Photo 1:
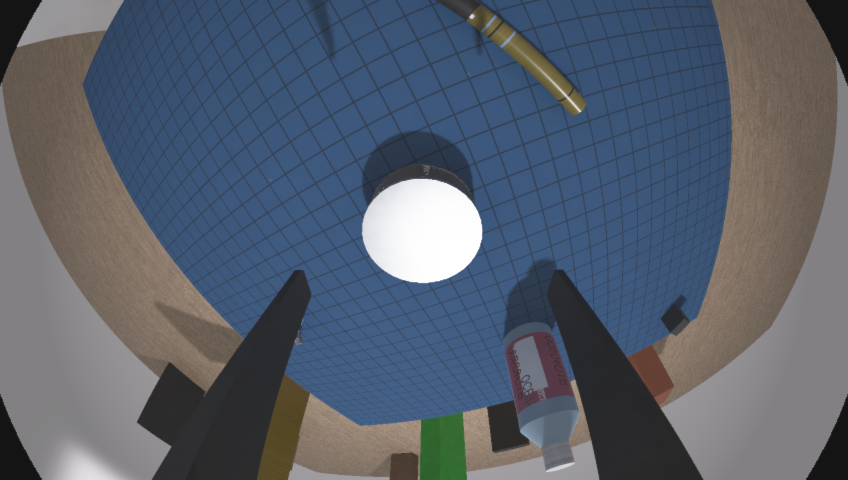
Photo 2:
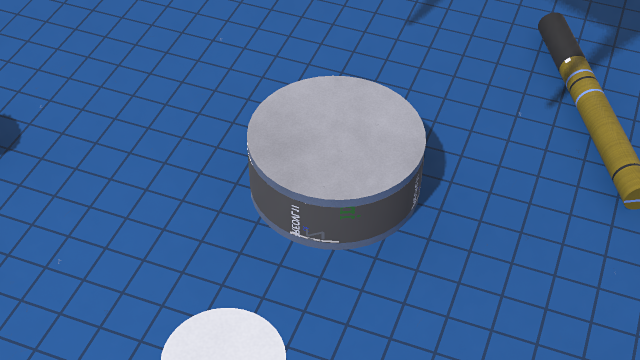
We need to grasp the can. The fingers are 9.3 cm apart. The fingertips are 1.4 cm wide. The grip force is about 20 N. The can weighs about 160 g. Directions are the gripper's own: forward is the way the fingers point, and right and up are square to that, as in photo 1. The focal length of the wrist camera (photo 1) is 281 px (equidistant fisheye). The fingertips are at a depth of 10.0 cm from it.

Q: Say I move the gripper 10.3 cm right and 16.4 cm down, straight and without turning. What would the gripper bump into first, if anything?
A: Nothing

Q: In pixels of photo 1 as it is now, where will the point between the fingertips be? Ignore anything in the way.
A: (550, 424)

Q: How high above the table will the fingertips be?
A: 12.7 cm

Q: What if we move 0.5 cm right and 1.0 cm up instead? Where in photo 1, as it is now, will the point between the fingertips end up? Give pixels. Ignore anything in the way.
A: (443, 262)

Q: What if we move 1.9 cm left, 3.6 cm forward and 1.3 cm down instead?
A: (390, 257)
